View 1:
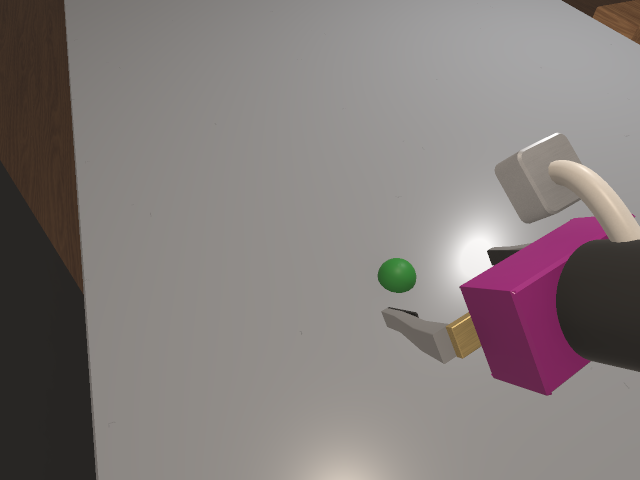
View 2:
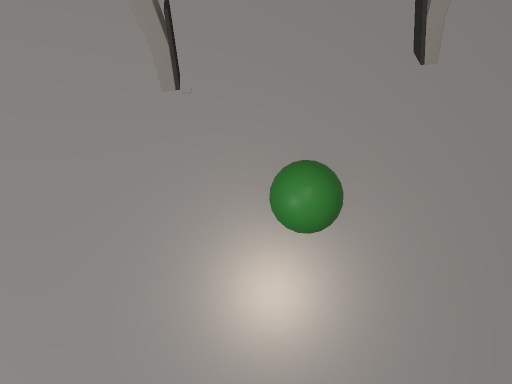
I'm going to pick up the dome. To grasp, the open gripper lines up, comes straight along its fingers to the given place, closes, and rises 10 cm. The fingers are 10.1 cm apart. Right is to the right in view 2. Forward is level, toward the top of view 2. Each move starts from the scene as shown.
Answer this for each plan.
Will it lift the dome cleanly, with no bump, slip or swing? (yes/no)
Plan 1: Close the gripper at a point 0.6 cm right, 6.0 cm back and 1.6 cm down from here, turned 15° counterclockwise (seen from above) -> no
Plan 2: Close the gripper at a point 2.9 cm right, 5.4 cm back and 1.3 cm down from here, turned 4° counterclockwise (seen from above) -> no
